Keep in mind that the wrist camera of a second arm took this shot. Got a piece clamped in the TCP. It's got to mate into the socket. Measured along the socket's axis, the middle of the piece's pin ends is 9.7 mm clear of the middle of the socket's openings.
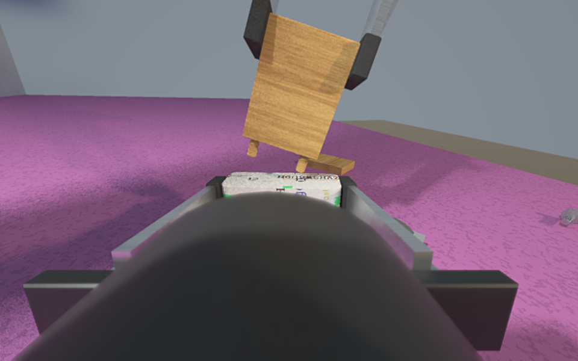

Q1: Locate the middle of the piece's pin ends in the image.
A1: [275, 163]
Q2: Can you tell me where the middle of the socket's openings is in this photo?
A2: [276, 179]
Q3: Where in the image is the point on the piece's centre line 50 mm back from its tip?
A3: [305, 62]
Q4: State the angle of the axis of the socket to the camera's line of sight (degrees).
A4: 67.8°
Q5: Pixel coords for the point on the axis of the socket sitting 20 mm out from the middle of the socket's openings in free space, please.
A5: [275, 143]
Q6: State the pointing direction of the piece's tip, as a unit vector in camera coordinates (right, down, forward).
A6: [-0.29, 0.87, 0.39]
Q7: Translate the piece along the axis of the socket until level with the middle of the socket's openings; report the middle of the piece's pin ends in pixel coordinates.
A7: [276, 180]
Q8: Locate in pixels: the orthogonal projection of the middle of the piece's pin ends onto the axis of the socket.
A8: [276, 162]
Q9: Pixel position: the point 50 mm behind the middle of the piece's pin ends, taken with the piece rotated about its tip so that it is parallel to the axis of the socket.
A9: [271, 57]
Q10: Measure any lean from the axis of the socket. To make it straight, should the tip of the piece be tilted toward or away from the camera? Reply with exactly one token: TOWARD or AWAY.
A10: TOWARD
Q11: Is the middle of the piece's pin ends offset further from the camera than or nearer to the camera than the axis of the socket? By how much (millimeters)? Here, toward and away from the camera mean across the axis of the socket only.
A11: Nearer, 2.0 mm
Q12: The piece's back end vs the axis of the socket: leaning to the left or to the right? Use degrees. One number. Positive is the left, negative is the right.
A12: -17.6
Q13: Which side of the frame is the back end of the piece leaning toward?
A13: Right
